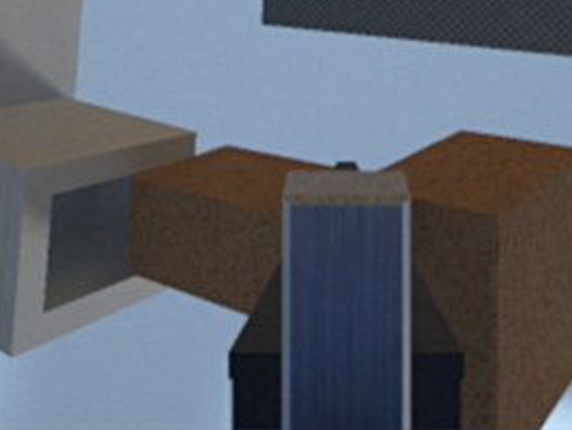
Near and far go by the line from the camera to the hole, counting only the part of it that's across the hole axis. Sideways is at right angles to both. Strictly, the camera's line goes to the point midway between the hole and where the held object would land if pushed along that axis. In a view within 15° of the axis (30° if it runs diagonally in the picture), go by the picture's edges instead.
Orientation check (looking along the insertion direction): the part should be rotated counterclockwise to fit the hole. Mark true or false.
False

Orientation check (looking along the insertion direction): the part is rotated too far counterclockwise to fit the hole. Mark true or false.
True

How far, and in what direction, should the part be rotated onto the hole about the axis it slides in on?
3 degrees clockwise

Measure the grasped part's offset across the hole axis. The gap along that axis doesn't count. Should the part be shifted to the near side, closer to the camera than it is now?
Yes

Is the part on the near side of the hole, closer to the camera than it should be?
No

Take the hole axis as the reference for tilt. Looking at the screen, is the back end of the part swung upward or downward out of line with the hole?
upward

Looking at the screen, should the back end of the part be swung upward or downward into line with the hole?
downward

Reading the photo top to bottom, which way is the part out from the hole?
Toward the top
